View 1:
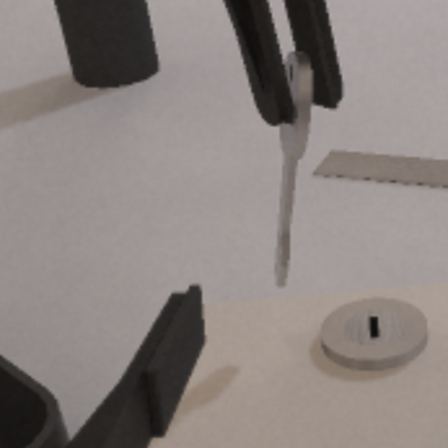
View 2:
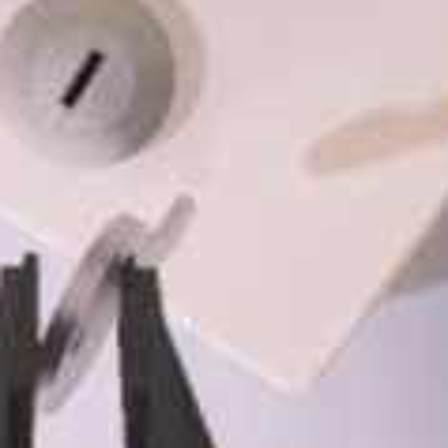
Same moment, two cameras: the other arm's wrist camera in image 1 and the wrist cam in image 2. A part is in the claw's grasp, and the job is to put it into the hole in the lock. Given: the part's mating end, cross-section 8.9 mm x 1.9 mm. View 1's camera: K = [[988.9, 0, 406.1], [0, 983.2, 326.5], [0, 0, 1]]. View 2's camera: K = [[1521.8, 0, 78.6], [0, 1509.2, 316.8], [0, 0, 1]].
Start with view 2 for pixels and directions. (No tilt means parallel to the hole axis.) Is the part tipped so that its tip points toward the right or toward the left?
Its tip points toward the right.
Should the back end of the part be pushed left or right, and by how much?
Right, 16°
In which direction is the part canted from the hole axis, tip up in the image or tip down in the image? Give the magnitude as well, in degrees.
up, 5°
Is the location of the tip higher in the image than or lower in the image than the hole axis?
lower
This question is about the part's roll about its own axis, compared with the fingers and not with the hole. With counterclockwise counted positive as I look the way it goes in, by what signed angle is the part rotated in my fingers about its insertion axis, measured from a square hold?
-20°
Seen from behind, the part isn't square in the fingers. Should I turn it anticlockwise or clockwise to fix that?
anticlockwise
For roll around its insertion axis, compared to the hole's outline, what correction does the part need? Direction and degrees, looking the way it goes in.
Clockwise 10°
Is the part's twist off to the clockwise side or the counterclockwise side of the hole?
counterclockwise
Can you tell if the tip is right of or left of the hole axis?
right
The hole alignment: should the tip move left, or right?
left
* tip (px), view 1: (280, 285)
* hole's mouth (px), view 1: (373, 327)
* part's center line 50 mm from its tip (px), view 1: (297, 76)
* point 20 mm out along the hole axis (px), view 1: (367, 257)
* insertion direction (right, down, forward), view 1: [0.05, 0.82, 0.57]
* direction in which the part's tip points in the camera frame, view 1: [-0.12, 0.93, 0.36]
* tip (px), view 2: (188, 210)
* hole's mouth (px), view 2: (82, 79)
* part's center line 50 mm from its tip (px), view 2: (68, 334)
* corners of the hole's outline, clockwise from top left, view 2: (93, 47), (106, 56), (72, 110), (58, 102)
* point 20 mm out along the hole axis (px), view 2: (75, 96)
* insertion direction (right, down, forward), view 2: [0.04, -0.26, 0.96]
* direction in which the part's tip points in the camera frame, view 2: [0.32, -0.33, 0.89]
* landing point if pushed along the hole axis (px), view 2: (186, 197)
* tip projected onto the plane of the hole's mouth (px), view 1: (285, 320)
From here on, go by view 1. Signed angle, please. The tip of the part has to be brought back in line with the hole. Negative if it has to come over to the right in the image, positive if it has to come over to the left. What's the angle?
-12°
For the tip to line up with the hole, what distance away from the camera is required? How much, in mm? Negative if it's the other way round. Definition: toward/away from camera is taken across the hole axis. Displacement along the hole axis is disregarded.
-7.4
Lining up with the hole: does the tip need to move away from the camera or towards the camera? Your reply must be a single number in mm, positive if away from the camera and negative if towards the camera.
-7.4
